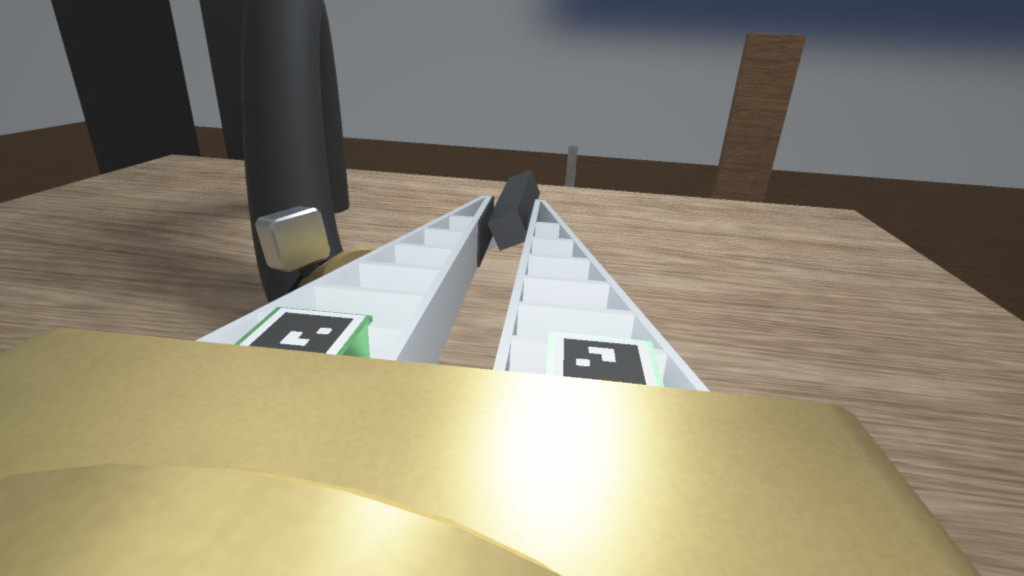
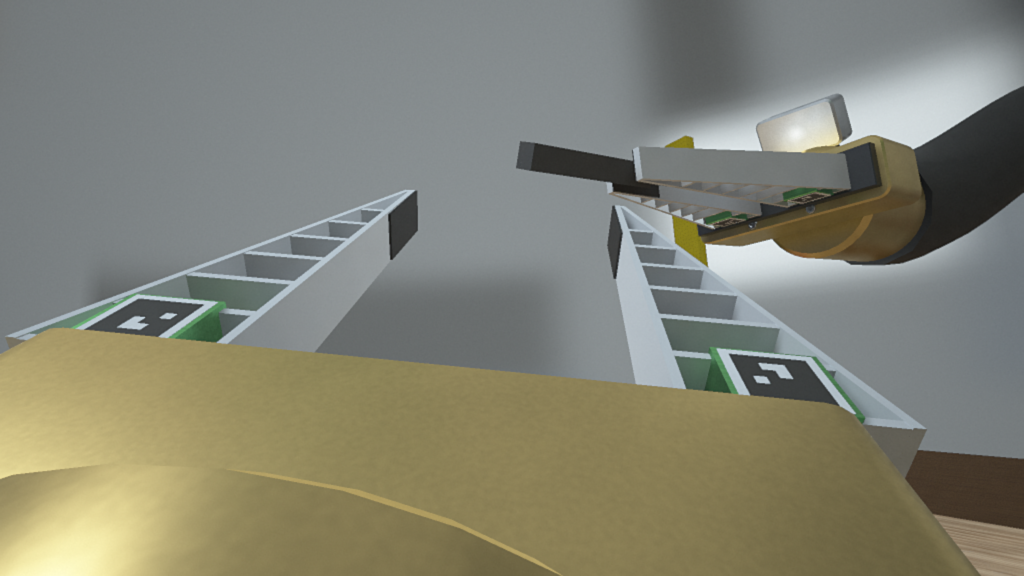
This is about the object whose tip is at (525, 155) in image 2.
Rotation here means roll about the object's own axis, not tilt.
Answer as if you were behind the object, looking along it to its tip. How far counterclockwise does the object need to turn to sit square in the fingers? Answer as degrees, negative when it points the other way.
-25
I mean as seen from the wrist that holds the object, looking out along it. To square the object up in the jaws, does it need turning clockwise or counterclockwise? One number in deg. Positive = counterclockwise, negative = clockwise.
-25
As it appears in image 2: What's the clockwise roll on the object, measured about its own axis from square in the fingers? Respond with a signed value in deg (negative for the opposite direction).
25
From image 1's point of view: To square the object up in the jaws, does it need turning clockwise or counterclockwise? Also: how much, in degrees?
Clockwise, 25°
